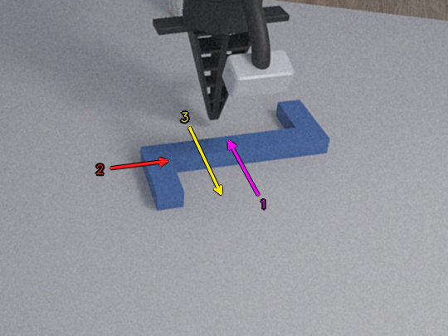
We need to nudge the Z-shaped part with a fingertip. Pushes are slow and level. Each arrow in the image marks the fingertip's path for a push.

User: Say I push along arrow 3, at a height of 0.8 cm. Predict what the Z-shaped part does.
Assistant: It slides, and turns counterclockwise by about 35° (seen from above).
